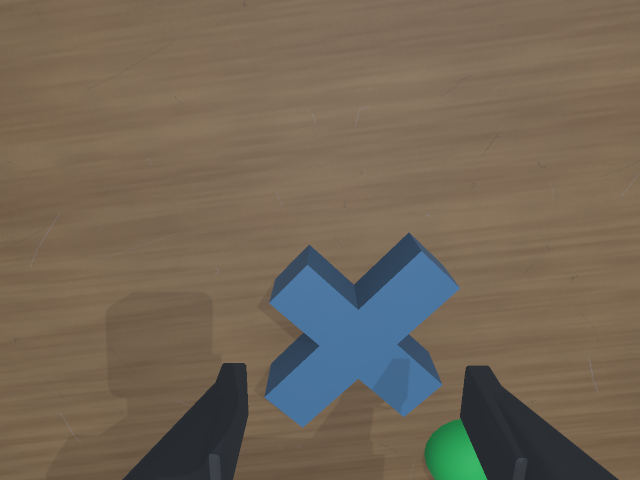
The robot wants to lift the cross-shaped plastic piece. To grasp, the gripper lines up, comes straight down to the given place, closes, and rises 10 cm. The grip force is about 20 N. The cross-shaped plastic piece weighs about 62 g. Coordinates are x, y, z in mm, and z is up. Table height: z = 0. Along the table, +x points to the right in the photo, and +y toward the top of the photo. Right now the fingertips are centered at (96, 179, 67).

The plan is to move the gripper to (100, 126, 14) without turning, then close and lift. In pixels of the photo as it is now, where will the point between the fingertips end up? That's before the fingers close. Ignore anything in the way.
(352, 421)

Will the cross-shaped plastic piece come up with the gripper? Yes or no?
No

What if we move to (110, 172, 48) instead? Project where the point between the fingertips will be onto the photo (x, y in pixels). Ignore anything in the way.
(393, 374)

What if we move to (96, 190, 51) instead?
(352, 330)

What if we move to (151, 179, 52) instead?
(526, 363)

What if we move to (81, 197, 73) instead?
(299, 344)

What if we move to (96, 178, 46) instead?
(350, 354)

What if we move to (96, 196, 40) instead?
(350, 296)
